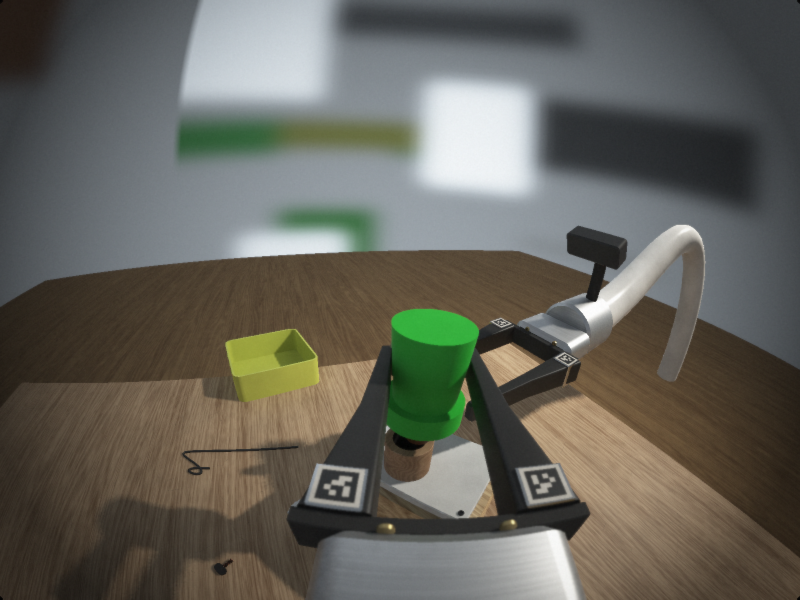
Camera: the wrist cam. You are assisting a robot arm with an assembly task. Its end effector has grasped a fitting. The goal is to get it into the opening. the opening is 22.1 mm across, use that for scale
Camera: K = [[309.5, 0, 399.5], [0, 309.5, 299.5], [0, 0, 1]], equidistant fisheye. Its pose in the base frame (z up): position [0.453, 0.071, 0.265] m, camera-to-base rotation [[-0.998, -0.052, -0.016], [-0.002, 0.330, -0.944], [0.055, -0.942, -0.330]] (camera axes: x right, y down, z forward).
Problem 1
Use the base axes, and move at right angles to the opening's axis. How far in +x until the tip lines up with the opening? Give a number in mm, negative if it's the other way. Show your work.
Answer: Move right ≈ -5.2 mm, along [-0.99, 0.11, 0.00]
Move away from the camera ≈ -1.0 mm, along [-0.11, -0.99, 0.00]
x: -5.2 × -0.99 + -1.0 × -0.11 = 5.3 mm
Answer: 5.3
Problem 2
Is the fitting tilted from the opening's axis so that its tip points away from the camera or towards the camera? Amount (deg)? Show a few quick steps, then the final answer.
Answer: If it were straight, the fitting would be seen about 46° from end-on
It's seen about 46° from end-on
Its tail end leans 46 - 46 = 0°
Answer: 0°
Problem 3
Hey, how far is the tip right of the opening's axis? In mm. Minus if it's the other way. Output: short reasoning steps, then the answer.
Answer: Tip at (418, 436), opening at (409, 438)
Gap along the axis ≈ 2.0 mm
Pushed straight in, it lands at (417, 438)
Its miss has a component of 8.0 px right
Scale that way ≈ 1.54 px/mm
Offset = 8.0 / 1.54 = 5.2 mm
Answer: 5.2
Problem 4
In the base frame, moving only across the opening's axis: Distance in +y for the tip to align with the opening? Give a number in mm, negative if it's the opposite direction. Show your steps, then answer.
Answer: Move right ≈ -5.2 mm, along [-0.99, 0.11, 0.00]
Move away from the camera ≈ -1.0 mm, along [-0.11, -0.99, 0.00]
y: -5.2 × 0.11 + -1.0 × -0.99 = 0.4 mm
Answer: 0.4
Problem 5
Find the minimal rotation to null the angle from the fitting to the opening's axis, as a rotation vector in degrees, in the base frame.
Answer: [0, 2, 0]
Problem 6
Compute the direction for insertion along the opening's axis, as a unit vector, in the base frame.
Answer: [0.00, 0.00, -1.00]
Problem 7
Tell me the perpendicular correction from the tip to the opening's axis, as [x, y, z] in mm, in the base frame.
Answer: [5.3, 0.4, 0.0]
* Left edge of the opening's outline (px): (392, 436)
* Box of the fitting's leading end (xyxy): [405, 427, 430, 444]
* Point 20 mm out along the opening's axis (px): (412, 415)
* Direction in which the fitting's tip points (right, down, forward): [-0.09, 0.94, 0.33]
